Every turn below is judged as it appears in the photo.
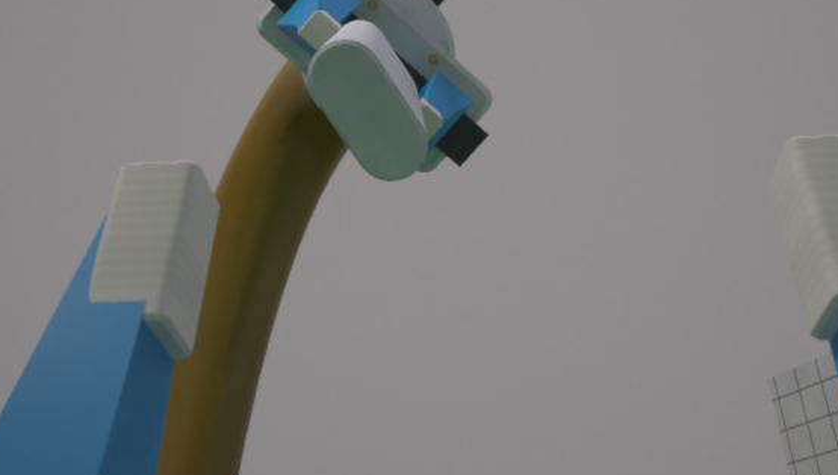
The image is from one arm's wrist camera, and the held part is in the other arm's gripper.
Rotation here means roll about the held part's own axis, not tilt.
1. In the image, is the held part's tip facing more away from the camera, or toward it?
Toward

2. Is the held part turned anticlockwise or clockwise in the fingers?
Clockwise
